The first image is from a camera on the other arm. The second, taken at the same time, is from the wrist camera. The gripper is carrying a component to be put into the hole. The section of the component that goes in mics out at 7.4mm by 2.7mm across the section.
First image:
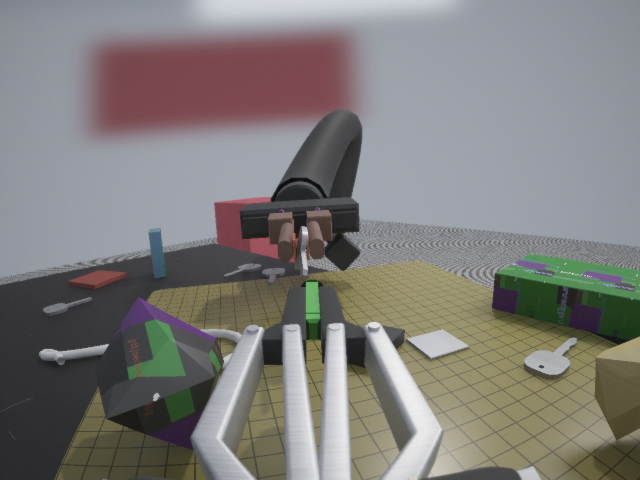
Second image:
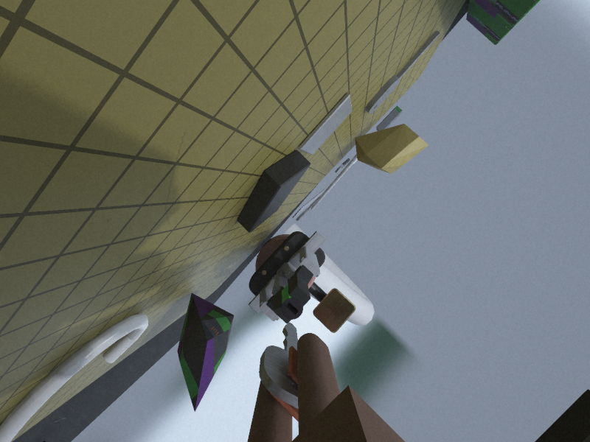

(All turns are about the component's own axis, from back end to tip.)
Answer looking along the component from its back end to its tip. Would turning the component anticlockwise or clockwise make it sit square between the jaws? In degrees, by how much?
14.4° clockwise

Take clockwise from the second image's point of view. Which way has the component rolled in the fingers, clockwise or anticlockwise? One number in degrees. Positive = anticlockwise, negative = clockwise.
+14.4
